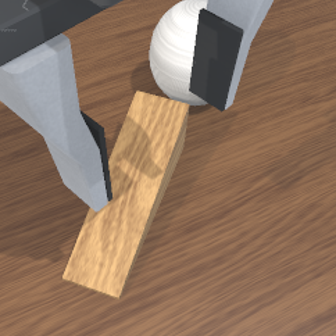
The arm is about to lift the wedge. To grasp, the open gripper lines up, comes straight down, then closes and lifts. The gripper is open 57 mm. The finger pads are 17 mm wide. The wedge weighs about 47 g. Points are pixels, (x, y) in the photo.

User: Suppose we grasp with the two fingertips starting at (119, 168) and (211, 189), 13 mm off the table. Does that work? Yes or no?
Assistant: No
